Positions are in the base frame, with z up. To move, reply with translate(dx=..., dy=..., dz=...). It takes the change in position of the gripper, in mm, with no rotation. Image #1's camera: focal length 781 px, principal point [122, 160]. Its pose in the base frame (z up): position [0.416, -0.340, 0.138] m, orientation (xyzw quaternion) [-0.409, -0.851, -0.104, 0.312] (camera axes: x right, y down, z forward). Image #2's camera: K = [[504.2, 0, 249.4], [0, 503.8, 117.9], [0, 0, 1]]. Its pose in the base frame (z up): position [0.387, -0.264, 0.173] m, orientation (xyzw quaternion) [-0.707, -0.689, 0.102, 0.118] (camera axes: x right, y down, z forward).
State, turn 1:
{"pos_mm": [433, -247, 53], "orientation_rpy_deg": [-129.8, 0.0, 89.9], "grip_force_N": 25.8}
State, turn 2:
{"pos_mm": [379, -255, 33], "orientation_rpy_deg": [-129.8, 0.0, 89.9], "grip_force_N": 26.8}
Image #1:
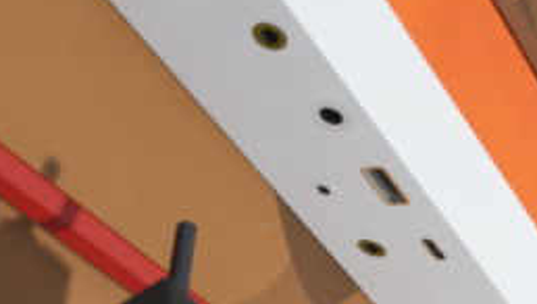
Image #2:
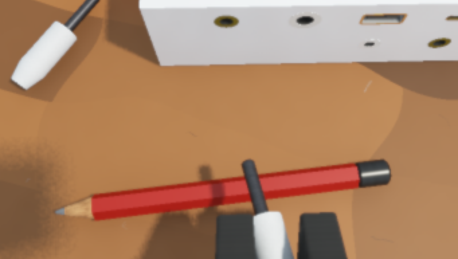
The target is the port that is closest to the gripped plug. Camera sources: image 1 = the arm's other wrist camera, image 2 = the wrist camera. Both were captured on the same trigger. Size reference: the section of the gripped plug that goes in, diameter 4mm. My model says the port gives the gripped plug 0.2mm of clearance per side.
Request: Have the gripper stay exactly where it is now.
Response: translate(dx=0, dy=0, dz=0)

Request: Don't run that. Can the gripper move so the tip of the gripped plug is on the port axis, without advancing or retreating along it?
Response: translate(dx=0, dy=-5, dz=1)
